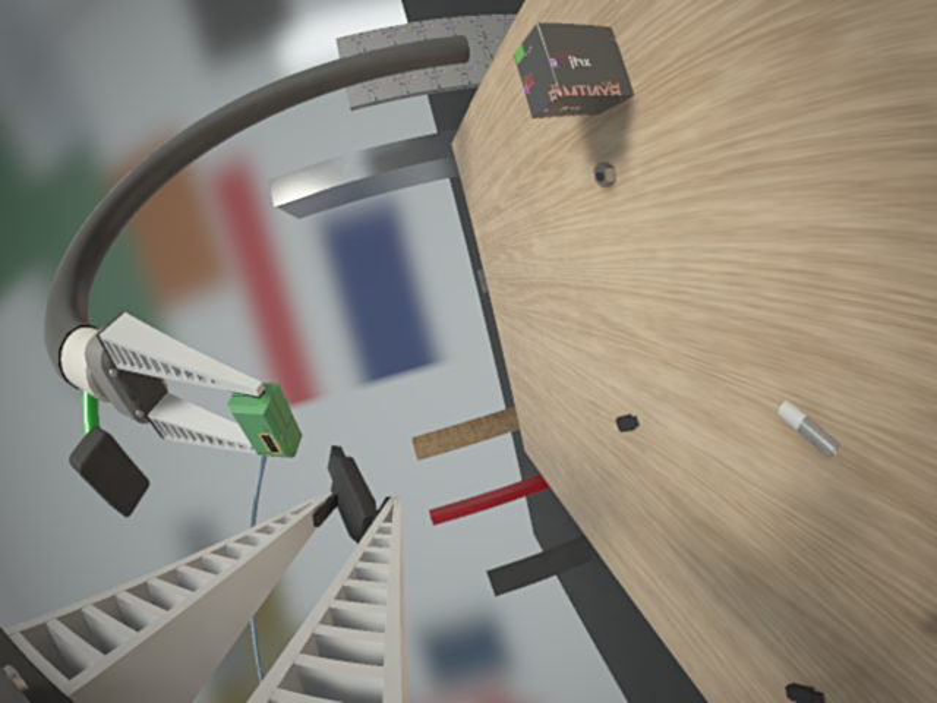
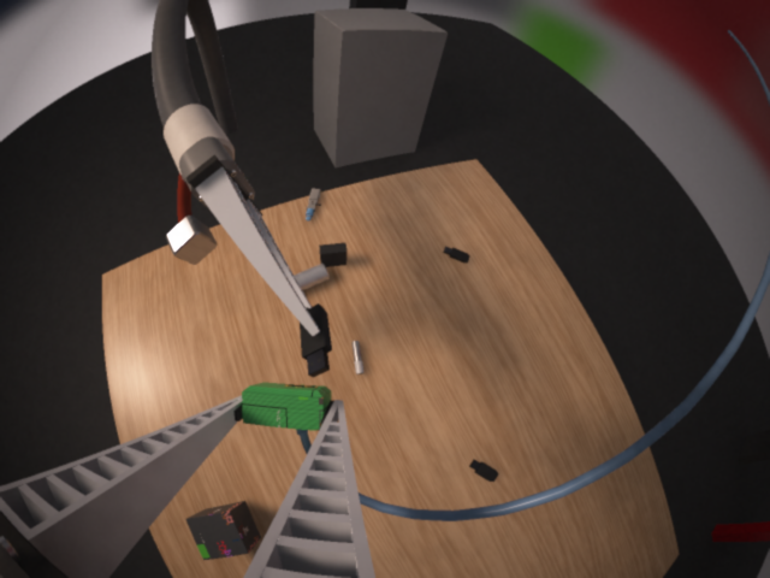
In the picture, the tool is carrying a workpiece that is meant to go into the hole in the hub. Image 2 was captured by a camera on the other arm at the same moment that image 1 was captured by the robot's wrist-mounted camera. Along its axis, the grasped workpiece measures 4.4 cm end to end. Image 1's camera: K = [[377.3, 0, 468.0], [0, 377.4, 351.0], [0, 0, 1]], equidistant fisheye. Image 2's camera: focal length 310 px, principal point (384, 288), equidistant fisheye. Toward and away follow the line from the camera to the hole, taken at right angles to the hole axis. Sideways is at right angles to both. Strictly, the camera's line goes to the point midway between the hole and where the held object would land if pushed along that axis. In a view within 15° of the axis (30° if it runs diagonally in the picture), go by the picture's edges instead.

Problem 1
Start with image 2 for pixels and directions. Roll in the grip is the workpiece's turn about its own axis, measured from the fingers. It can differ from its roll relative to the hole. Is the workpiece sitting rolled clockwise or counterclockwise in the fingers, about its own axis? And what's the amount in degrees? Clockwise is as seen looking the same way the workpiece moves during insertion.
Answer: Clockwise, 22°
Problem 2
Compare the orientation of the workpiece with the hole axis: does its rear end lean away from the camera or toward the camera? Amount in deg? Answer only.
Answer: Away, 33°
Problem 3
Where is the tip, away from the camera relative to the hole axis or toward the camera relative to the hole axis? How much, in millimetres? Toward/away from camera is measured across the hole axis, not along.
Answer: Away, 30.8 mm
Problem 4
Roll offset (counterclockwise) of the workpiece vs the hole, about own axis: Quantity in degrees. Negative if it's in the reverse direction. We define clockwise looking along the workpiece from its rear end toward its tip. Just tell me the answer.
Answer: -26
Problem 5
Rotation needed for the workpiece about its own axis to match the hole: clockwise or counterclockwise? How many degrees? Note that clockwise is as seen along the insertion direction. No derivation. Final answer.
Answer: Counterclockwise, 26°
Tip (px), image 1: (334, 457)
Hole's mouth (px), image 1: (270, 443)
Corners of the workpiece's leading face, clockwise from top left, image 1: (331, 445), (341, 445), (336, 468), (326, 468)
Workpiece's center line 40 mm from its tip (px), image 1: (363, 522)
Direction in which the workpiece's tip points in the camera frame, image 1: [-0.52, -0.34, 0.79]
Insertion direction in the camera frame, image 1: [-0.01, -0.62, 0.78]
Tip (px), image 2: (319, 372)
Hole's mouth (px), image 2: (301, 386)
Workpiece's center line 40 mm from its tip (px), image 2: (313, 315)
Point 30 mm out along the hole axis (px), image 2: (302, 318)
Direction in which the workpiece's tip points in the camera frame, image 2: [0.22, 0.72, -0.66]
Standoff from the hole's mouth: 3.7 mm
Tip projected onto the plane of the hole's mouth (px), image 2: (319, 379)
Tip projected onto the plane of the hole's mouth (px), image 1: (336, 450)
